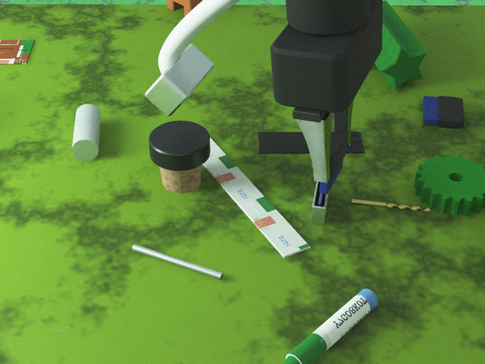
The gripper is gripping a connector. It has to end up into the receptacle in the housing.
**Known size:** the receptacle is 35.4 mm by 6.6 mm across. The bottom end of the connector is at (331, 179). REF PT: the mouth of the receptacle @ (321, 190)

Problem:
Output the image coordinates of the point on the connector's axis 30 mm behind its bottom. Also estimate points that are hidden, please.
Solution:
(334, 143)

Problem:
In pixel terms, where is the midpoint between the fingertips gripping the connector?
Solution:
(332, 161)

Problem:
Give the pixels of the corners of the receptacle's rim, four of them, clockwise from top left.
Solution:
(319, 174), (328, 175), (323, 206), (314, 205)

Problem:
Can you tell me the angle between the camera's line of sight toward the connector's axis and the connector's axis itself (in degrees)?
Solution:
53.8°

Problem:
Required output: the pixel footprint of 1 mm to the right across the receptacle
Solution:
1.5

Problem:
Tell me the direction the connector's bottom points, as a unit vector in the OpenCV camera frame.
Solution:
[-0.02, 0.80, 0.60]

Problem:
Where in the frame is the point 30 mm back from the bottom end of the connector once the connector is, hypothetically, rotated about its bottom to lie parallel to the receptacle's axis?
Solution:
(334, 144)

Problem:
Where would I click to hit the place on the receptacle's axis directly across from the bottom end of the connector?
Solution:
(322, 181)

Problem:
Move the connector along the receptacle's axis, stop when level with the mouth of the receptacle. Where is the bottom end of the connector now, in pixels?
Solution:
(330, 188)

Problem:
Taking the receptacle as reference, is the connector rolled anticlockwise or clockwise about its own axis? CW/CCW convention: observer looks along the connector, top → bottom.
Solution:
Clockwise

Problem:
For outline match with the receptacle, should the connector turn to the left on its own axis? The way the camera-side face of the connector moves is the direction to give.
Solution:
No

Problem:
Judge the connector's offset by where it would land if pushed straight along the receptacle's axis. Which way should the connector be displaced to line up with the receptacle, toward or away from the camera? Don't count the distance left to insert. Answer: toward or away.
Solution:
toward

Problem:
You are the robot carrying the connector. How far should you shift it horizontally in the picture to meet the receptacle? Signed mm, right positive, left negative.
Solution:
-6 mm

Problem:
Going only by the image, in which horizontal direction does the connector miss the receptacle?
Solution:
Rightward

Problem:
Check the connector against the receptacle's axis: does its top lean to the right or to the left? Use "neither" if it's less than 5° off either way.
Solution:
neither

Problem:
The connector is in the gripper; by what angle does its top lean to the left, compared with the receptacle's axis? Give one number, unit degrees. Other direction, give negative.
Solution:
-1.0
